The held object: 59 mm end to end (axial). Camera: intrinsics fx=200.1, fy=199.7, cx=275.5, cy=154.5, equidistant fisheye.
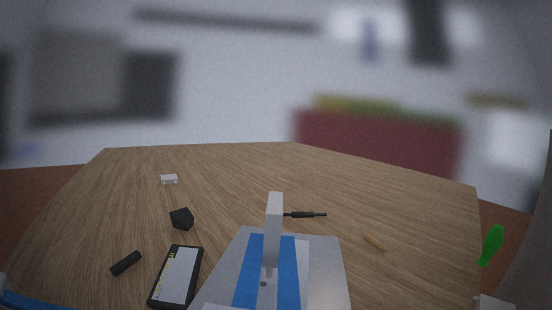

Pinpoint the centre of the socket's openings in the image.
[266, 273]
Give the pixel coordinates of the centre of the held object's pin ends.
[269, 265]
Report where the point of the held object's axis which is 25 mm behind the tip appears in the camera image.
[271, 241]
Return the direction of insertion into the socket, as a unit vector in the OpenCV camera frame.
[-0.07, 0.98, 0.19]
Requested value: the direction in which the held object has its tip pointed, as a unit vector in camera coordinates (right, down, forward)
[-0.07, 0.98, 0.16]
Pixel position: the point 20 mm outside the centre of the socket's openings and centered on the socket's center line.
[267, 255]
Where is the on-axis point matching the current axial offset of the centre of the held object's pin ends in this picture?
[267, 264]
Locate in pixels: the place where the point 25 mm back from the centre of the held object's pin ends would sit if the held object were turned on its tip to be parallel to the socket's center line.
[271, 241]
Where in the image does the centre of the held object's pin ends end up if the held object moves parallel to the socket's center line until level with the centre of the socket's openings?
[269, 273]
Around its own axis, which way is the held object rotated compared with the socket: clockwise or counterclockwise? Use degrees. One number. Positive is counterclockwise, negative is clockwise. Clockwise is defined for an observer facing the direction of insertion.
+7
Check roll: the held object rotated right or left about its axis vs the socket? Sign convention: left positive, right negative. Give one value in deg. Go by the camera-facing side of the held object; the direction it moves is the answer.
-7
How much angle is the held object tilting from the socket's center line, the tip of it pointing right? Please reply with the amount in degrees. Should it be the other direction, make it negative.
0
